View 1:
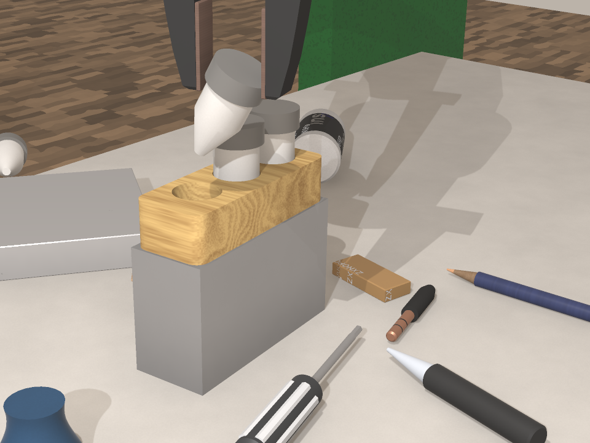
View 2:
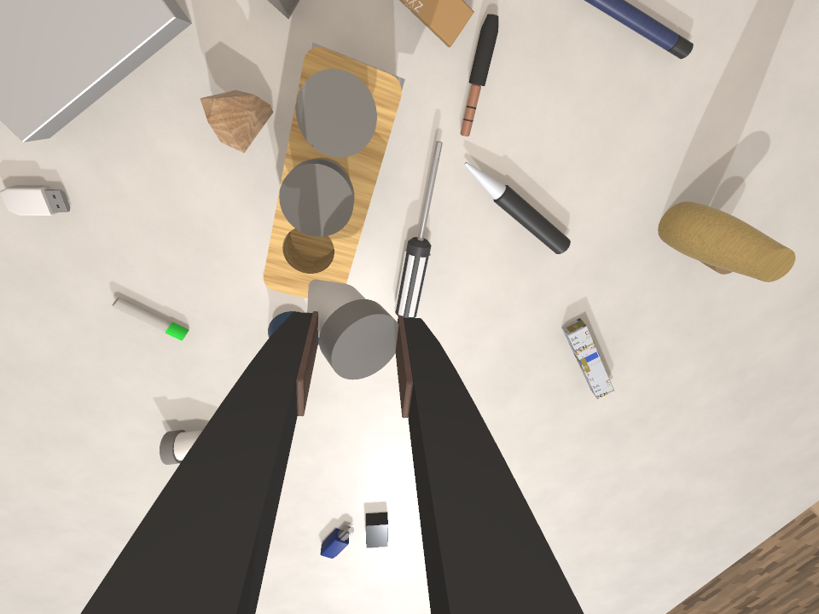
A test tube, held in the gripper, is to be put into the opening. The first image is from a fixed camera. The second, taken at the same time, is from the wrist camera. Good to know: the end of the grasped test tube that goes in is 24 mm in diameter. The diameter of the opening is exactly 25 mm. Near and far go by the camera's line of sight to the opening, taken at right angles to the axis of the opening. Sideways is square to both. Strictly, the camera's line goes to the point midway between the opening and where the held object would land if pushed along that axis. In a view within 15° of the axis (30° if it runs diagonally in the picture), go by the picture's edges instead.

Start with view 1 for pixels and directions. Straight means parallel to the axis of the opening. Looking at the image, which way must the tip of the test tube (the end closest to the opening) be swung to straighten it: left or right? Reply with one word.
right

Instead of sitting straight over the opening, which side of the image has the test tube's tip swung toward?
Left

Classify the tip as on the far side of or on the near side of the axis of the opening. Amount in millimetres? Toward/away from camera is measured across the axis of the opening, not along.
near side, 9.0 mm

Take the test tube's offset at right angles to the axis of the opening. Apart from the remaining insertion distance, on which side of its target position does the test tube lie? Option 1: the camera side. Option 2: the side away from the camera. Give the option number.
1

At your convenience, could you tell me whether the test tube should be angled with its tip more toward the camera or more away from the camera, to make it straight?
Toward

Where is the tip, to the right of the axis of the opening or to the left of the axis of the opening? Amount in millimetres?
right, 1.8 mm

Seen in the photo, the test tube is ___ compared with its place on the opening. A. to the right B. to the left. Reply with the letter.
A
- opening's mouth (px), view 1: (197, 191)
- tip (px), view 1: (199, 151)
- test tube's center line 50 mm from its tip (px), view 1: (243, 68)
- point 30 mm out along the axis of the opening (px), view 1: (195, 133)
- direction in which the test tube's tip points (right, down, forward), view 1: [-0.45, 0.71, 0.54]
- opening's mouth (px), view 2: (308, 250)
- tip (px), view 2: (314, 285)
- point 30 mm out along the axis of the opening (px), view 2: (299, 275)
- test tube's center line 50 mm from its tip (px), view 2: (367, 347)
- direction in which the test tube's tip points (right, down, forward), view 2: [-0.55, -0.49, 0.67]
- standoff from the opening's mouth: 23.5 mm
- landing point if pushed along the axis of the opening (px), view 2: (320, 264)
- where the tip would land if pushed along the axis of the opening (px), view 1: (200, 197)
